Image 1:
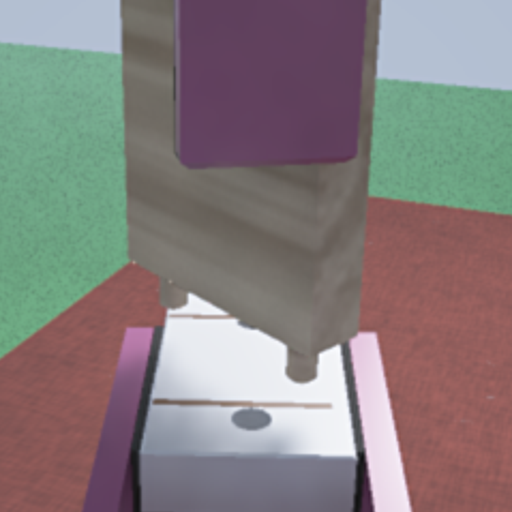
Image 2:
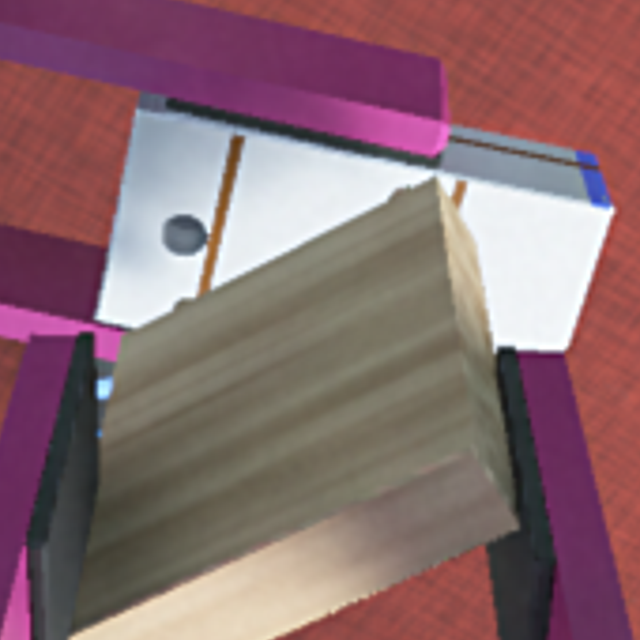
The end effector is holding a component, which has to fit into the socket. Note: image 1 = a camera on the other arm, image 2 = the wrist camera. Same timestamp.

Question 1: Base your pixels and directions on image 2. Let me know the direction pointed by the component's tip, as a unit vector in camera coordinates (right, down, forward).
[0.04, -0.44, 0.90]
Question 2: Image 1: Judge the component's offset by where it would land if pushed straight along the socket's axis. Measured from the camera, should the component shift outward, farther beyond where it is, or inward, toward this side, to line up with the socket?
Outward
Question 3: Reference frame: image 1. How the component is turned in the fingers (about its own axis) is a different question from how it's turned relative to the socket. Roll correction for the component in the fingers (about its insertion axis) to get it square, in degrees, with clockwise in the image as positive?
31.6°
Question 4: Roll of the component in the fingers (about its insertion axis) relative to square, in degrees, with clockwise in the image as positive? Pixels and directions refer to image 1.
-31.6°
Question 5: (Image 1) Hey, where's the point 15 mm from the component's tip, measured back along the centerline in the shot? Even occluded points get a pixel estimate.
x=234, y=252
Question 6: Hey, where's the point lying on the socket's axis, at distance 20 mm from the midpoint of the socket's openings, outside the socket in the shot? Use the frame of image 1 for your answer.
x=255, y=253
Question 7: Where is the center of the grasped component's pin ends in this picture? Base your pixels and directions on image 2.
x=296, y=257
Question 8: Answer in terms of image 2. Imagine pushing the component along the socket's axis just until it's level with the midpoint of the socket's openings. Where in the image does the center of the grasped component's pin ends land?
x=297, y=235
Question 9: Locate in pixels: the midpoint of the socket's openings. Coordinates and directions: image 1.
x=252, y=365
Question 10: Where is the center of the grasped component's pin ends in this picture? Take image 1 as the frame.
x=233, y=339
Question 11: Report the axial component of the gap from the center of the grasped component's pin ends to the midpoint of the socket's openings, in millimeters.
5.7
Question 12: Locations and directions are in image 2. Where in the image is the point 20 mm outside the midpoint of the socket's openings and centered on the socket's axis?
x=301, y=341
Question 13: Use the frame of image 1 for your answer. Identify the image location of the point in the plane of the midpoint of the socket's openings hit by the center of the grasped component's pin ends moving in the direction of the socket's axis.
x=232, y=369
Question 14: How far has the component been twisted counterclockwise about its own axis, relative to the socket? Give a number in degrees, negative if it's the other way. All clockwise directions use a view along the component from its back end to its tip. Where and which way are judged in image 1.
42.7
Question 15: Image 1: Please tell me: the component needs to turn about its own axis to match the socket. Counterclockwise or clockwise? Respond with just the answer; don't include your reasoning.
Clockwise
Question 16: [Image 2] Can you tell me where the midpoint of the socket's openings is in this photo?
x=303, y=259
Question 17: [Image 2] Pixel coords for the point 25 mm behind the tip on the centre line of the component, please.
x=293, y=365
